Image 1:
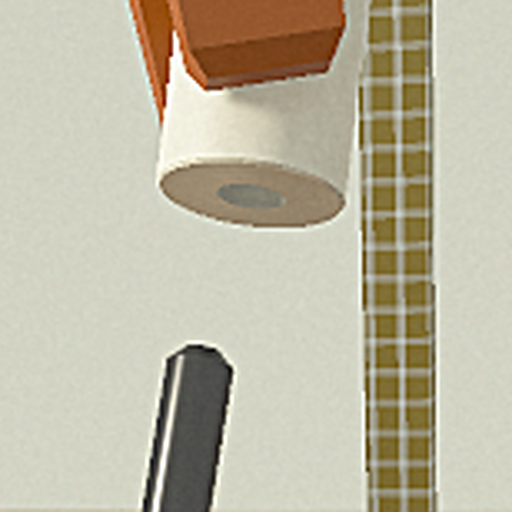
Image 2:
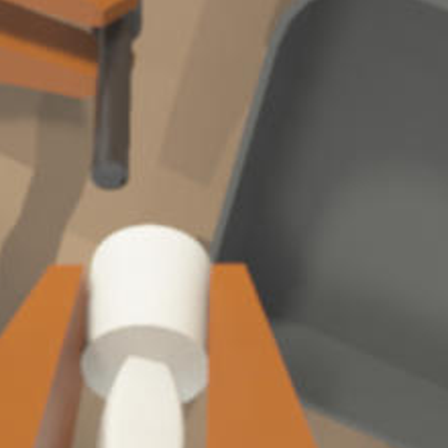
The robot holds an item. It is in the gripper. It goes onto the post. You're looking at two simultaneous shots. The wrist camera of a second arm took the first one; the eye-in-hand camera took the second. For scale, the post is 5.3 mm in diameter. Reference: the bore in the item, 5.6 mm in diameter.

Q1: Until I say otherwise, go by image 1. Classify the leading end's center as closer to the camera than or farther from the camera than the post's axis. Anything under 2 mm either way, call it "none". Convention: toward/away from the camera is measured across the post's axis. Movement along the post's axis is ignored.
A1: farther
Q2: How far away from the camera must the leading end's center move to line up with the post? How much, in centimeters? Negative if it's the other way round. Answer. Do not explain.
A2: -0.59
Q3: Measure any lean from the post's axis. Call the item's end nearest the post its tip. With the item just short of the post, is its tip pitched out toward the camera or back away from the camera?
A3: Back away from the camera
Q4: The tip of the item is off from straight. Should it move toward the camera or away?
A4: toward
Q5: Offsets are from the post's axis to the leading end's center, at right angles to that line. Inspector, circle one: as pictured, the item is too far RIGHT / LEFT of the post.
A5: Right
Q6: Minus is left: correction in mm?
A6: -1.7 mm
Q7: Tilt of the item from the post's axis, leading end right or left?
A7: right
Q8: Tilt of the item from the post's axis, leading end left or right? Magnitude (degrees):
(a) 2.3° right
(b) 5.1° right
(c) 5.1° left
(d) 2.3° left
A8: a
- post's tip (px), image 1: (202, 351)
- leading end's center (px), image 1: (250, 196)
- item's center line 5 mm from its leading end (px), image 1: (258, 136)
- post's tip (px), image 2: (109, 182)
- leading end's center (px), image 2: (151, 269)
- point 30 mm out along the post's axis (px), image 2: (102, 348)
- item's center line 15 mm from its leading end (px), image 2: (146, 354)
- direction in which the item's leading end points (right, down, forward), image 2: [0.02, -0.74, 0.67]
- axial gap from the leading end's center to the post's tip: 1.50 cm
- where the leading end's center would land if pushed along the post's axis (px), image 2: (152, 192)
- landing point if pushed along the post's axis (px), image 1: (221, 375)
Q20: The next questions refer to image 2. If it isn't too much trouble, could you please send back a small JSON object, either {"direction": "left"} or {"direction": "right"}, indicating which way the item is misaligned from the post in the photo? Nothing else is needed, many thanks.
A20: {"direction": "right"}
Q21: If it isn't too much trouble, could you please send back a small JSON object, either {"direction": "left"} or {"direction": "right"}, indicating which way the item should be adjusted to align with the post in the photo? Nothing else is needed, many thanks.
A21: {"direction": "left"}
